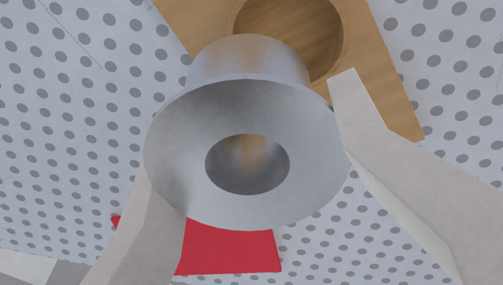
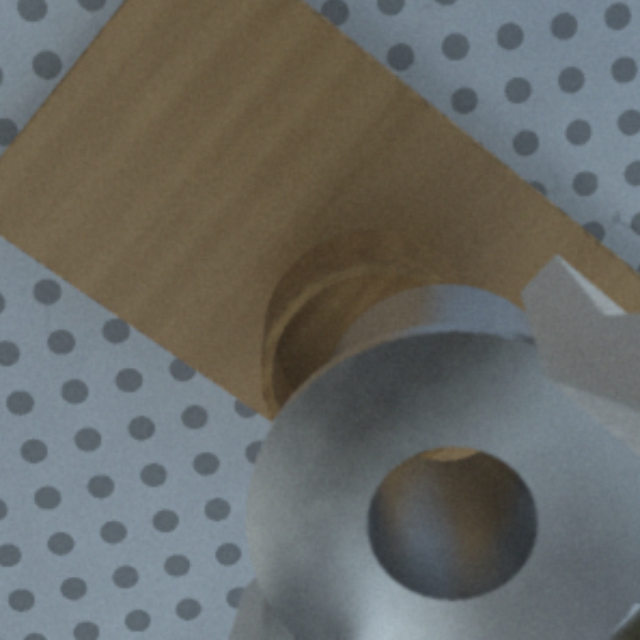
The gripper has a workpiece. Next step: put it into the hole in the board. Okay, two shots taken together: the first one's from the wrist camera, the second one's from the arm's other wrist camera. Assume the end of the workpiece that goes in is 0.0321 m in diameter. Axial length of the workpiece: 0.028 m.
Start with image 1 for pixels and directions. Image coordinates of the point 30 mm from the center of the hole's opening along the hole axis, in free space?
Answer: (282, 94)

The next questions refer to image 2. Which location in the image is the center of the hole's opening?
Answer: (377, 371)

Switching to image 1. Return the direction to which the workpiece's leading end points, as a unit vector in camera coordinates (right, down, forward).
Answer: [0.00, -0.66, 0.76]

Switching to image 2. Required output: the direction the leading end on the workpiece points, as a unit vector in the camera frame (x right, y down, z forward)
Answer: [0.00, -0.20, 0.98]

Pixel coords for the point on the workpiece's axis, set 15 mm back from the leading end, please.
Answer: (448, 458)

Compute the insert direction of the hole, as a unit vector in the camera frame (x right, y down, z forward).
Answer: [-0.11, -0.21, 0.97]

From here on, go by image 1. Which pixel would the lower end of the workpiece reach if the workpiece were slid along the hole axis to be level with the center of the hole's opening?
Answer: (256, 51)

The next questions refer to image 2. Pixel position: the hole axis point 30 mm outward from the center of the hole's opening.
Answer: (395, 480)

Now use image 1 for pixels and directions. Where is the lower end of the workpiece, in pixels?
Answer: (248, 90)

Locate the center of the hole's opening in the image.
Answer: (287, 39)

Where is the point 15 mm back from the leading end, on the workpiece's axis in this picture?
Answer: (247, 127)

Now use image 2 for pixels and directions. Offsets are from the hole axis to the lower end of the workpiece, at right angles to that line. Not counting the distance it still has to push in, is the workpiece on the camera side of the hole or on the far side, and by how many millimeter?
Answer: On the camera side, 5.2 mm.

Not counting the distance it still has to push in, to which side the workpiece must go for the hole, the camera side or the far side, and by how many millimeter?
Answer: To the far side, 5.2 mm.

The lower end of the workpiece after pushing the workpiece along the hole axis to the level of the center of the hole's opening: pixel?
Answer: (423, 328)

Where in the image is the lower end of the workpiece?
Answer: (444, 398)

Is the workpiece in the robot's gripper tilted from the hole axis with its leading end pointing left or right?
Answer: Right

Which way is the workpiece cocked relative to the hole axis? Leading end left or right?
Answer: Right

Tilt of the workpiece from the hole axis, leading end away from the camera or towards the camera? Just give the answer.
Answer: Away

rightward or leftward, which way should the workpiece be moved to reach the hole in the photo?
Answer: leftward
